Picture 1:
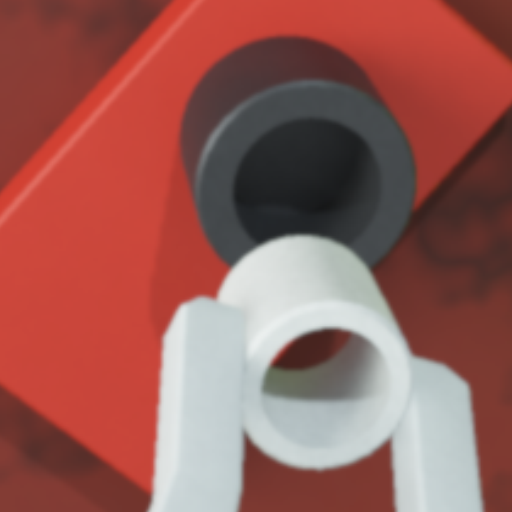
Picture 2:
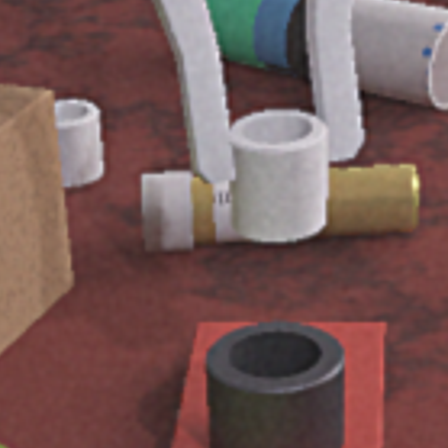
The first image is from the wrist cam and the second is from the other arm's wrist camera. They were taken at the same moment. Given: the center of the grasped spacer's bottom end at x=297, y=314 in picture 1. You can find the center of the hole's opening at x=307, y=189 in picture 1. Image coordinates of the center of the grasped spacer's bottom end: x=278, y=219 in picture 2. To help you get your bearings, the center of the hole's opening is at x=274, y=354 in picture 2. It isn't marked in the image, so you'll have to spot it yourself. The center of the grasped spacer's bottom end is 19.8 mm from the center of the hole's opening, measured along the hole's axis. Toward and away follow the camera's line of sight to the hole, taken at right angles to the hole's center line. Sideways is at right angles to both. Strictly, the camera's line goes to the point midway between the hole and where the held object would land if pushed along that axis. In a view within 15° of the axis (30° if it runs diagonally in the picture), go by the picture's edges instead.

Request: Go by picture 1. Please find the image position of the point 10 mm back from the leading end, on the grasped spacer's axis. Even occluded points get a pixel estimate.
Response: x=317, y=365

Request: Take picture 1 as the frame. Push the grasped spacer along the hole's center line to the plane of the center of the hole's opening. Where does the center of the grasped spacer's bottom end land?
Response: x=265, y=228

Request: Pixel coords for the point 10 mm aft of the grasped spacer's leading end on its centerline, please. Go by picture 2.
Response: x=277, y=156

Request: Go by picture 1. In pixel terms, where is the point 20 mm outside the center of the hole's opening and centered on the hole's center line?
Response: x=345, y=272

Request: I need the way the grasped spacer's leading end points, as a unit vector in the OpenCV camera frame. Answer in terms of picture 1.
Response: [-0.18, -0.23, 0.96]

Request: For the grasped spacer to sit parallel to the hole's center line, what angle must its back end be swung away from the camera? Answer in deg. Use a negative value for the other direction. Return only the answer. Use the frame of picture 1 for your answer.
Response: +1

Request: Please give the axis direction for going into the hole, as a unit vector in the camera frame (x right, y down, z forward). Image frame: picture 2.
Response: [0.10, 0.78, 0.62]

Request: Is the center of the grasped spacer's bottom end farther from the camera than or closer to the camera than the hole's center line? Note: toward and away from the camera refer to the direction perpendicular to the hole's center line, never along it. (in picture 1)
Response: Farther

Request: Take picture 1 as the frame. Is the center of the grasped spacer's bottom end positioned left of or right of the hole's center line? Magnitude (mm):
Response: Left, 5.1 mm

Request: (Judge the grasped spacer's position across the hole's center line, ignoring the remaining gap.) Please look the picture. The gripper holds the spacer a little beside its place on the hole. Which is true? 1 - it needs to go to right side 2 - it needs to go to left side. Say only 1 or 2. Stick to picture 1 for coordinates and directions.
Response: 1

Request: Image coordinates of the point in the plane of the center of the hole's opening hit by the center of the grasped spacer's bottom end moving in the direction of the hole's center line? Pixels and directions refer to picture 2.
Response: x=280, y=336

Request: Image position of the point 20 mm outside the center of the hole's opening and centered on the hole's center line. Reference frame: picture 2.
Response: x=272, y=235

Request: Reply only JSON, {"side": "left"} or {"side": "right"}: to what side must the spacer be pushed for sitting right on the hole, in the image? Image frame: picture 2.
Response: {"side": "left"}

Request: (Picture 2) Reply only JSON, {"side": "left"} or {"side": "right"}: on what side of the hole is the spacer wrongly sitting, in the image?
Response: {"side": "right"}
